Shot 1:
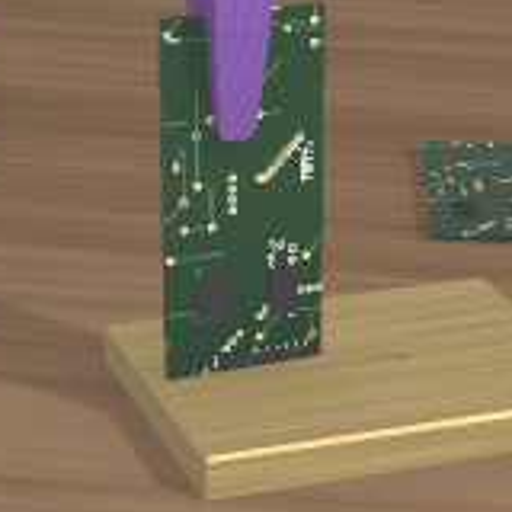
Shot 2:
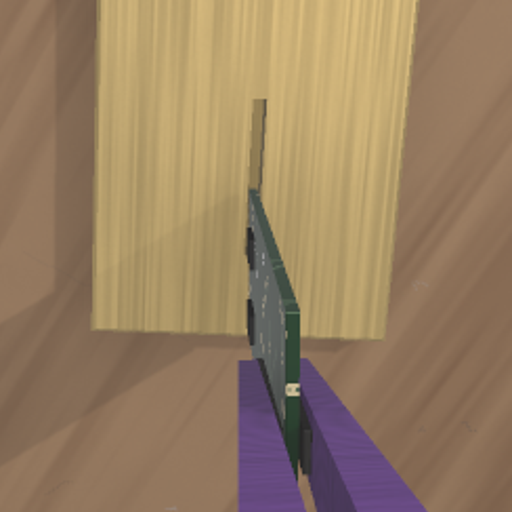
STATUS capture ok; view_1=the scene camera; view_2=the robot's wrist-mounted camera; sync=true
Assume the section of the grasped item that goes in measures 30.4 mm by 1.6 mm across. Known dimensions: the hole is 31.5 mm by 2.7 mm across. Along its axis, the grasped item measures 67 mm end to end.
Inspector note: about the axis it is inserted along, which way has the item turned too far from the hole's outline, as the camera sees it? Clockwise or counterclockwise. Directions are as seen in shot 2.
counterclockwise

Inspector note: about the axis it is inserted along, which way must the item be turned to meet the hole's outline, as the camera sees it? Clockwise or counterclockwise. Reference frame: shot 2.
clockwise

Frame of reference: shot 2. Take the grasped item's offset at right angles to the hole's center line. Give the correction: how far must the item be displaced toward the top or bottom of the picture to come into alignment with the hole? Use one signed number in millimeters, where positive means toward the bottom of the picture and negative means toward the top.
-17 mm
